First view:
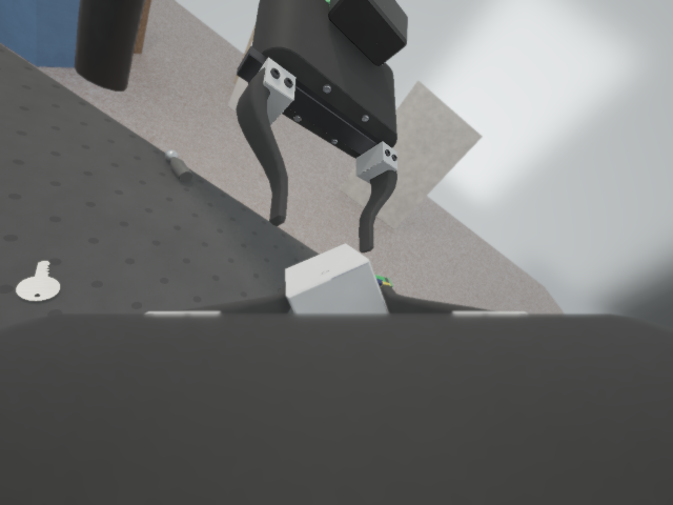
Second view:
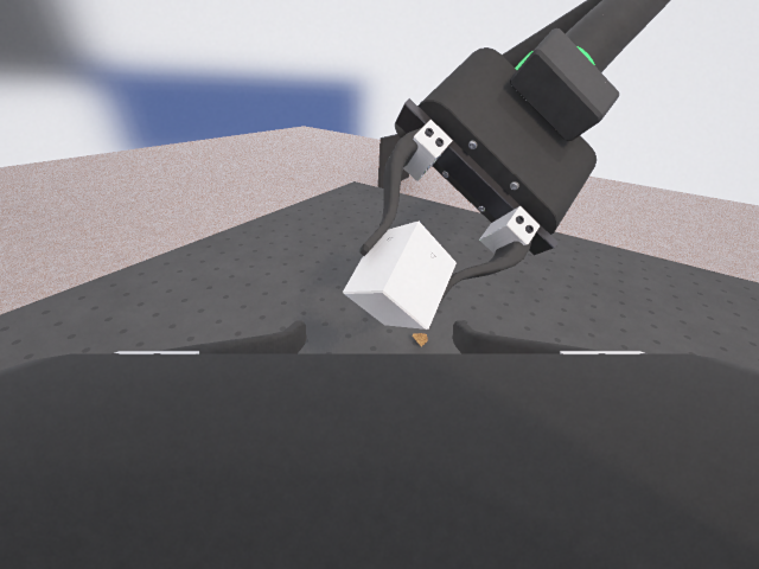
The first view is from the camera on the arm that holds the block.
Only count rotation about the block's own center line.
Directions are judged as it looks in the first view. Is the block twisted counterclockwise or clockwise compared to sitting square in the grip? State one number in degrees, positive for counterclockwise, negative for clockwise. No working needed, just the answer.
21
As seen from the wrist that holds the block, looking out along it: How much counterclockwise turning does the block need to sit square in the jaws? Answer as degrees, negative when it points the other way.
-21
